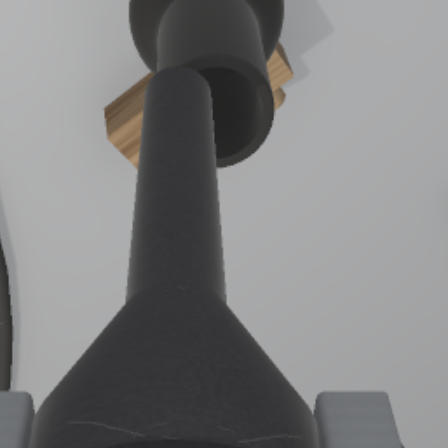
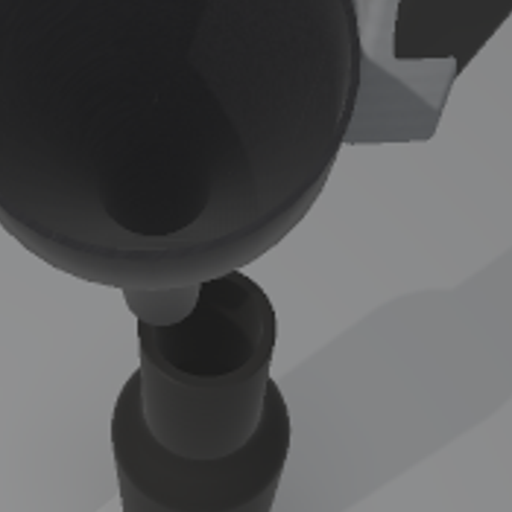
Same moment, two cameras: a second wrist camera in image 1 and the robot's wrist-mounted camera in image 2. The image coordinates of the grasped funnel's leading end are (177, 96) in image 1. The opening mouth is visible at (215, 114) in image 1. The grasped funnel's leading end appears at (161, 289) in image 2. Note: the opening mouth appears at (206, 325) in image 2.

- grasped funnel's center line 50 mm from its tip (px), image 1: (175, 318)
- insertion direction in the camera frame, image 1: [0.00, -0.70, 0.72]
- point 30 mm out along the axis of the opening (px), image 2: (212, 231)
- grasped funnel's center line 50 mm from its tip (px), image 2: (154, 179)
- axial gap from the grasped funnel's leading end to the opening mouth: 3 mm
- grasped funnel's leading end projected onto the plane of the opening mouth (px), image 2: (161, 299)
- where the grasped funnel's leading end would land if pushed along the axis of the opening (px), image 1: (177, 88)
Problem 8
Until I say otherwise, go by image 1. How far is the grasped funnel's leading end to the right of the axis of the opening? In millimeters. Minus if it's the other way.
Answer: -6
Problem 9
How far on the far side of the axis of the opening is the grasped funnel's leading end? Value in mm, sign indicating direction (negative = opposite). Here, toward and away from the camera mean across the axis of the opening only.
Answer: -5
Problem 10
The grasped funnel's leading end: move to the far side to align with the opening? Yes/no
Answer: yes
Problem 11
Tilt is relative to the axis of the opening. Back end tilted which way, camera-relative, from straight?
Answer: Away from the camera.
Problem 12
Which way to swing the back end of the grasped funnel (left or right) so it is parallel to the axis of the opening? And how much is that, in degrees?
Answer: right, 2°
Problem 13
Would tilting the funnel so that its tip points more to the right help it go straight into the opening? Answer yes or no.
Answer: no
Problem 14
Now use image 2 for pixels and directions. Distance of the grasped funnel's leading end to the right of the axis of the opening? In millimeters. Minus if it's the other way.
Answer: -7
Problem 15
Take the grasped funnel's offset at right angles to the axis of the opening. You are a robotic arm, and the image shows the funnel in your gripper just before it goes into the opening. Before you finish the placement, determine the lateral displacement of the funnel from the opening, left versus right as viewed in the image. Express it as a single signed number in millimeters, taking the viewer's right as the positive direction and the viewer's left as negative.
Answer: -7 mm
